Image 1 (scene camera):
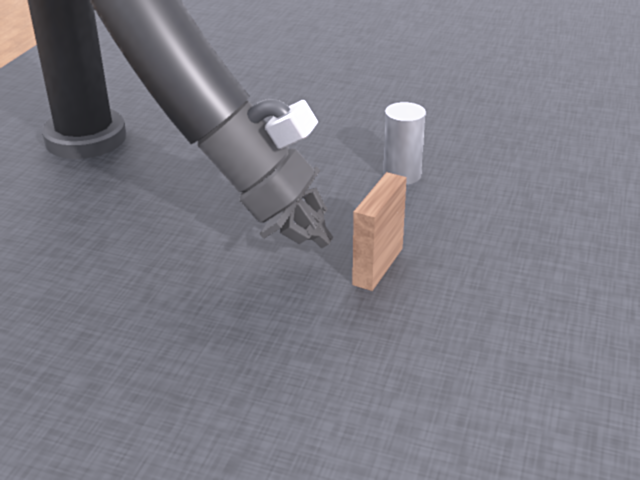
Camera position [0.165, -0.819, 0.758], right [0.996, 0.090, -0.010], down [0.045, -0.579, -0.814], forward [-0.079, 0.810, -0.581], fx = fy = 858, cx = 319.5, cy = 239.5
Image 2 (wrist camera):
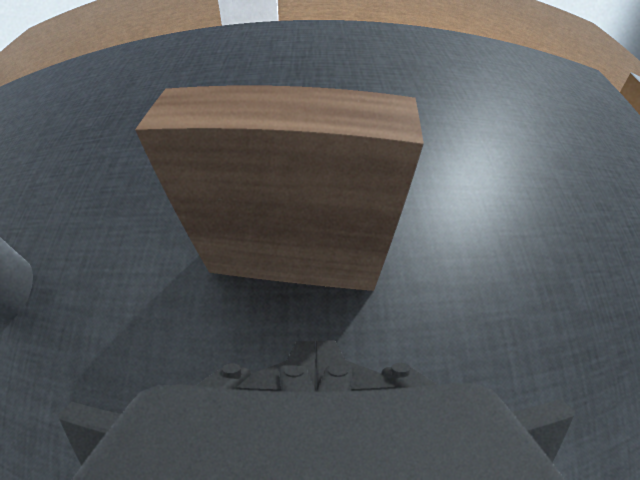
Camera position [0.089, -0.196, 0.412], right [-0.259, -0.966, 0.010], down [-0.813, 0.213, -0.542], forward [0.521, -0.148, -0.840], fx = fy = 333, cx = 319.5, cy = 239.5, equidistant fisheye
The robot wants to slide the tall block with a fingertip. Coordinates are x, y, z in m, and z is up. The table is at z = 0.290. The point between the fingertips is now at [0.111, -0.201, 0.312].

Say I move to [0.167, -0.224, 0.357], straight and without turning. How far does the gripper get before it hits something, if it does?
About 0.037 m

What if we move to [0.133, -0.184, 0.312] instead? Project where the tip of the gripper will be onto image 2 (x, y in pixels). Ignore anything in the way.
[246, 303]

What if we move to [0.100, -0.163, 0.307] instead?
[205, 416]

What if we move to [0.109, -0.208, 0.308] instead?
[339, 357]
